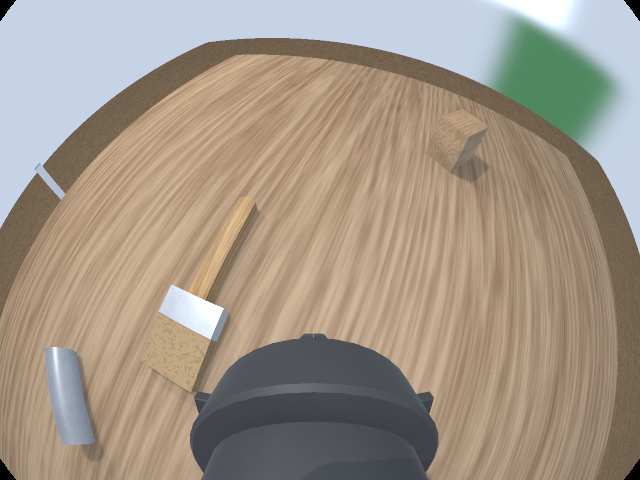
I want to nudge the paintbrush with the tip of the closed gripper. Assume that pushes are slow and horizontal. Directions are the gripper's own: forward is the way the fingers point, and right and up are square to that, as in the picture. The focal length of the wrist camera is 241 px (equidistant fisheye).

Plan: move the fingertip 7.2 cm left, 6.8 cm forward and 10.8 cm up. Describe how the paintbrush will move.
It slides, and turns counterclockwise by about 10° (seen from above).

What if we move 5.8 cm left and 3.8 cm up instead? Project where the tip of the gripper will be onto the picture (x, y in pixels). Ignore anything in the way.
(231, 284)
